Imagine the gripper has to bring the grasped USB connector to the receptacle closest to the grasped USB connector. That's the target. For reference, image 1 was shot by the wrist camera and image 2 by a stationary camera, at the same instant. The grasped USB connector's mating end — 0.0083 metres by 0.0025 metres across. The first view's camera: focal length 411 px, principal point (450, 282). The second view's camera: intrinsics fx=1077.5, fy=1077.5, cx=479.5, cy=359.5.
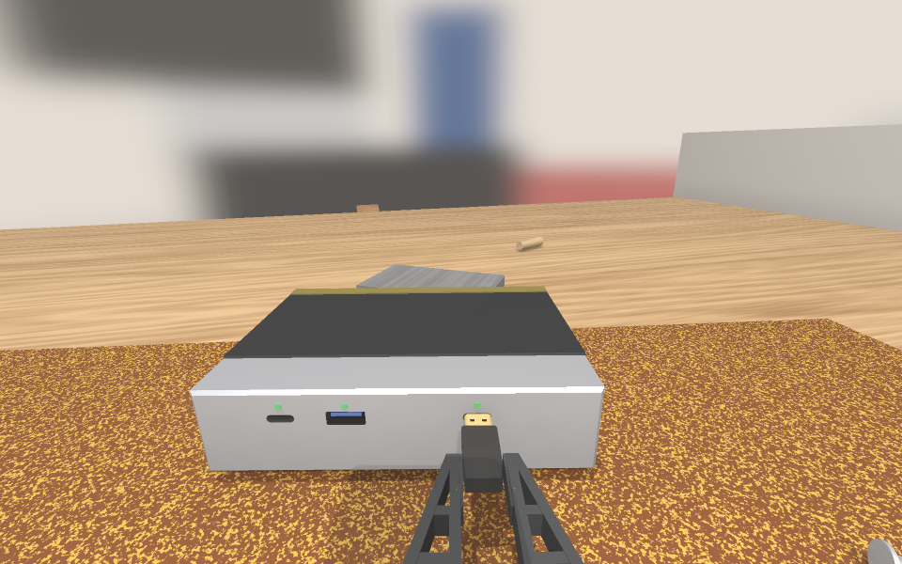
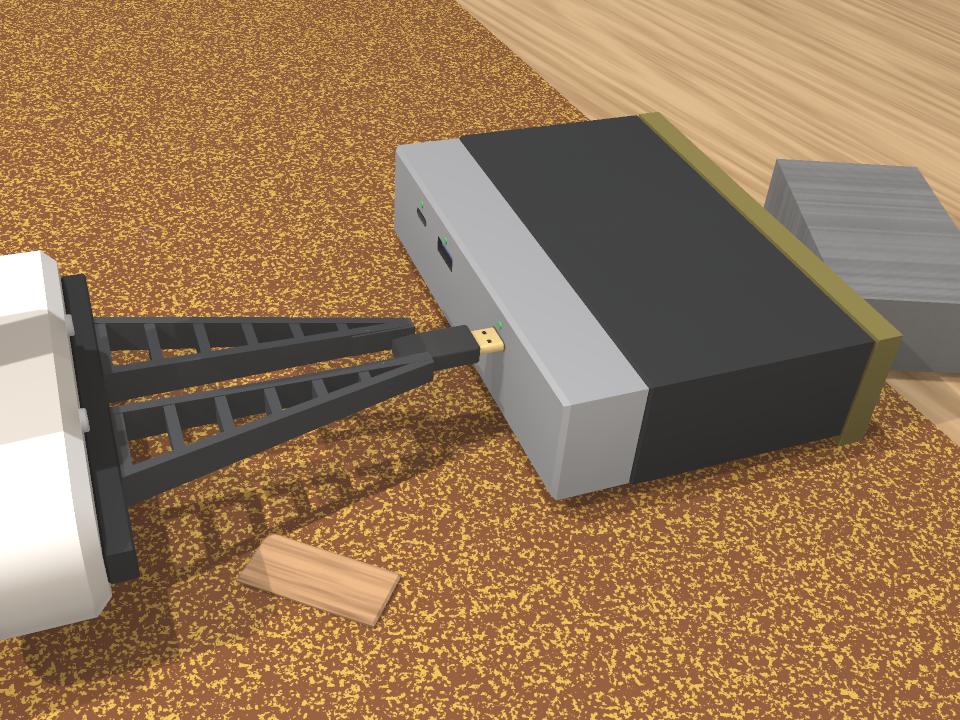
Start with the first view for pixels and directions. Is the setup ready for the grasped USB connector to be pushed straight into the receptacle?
Yes. It's lined up and straight, so guide it straight in.
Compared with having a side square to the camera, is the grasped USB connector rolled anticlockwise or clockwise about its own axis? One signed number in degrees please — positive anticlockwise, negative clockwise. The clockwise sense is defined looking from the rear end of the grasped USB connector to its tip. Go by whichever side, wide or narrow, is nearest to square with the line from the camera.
-5
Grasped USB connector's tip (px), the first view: (477, 416)
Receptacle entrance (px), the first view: (477, 417)
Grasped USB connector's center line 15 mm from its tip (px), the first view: (480, 451)
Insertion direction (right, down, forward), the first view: [0.01, -0.32, 0.95]
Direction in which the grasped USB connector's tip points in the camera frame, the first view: [0.00, -0.32, 0.95]
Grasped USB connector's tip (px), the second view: (498, 338)
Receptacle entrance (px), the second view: (498, 338)
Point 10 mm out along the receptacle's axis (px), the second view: (462, 345)
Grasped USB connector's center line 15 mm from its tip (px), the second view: (443, 348)
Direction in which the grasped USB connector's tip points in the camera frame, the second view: [0.93, -0.18, 0.32]
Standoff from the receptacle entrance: 0 mm
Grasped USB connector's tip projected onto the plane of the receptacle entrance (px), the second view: (499, 338)
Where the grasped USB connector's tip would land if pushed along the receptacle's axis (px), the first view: (477, 416)
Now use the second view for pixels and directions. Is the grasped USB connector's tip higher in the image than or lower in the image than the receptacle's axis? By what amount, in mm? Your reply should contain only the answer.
0 mm
